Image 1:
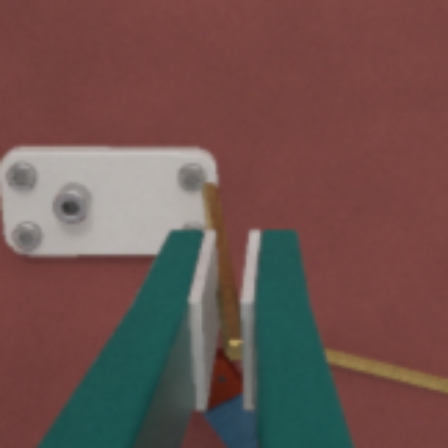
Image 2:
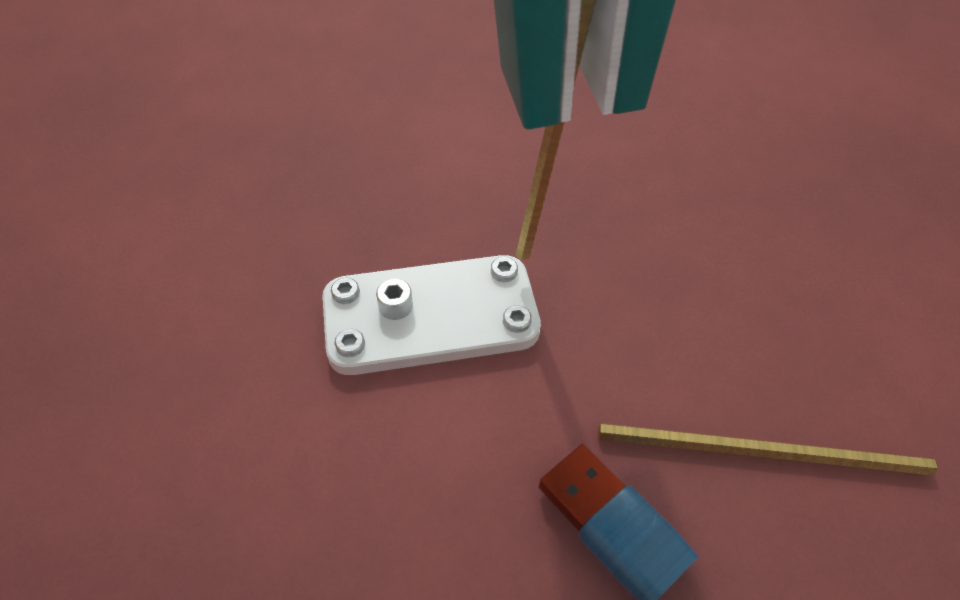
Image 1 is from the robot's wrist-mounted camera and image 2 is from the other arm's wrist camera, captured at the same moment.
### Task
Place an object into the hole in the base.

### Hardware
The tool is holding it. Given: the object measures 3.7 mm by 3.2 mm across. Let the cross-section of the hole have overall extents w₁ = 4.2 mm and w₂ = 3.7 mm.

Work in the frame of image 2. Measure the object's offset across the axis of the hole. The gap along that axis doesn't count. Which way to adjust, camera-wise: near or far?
Near.

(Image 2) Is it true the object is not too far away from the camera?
No

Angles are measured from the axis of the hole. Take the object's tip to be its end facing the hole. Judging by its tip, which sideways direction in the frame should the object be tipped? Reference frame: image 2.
Right

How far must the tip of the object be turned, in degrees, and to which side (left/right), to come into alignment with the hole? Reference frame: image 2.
5 degrees, right

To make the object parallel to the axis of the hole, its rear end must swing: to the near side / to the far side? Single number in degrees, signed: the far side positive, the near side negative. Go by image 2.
-1

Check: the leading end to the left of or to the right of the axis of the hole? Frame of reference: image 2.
Right

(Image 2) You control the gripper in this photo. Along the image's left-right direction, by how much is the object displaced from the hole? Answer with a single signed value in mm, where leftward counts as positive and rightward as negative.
-29.8 mm

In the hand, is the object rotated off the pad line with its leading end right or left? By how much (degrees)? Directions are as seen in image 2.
Left, 9°
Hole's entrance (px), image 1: [70, 208]
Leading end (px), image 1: [209, 188]
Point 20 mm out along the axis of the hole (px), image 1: [51, 246]
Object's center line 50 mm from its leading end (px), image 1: [226, 294]
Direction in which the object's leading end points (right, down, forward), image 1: [-0.16, -0.36, 0.92]
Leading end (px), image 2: [523, 255]
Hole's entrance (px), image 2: [393, 291]
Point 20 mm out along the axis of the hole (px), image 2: [385, 232]
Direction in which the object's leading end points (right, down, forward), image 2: [-0.11, 0.60, 0.79]
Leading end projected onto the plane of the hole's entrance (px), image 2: [522, 256]
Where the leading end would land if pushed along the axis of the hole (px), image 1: [209, 187]

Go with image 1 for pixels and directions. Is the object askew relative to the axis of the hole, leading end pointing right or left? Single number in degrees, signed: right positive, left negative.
-5

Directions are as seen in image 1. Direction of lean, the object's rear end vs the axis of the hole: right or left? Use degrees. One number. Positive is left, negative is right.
-5
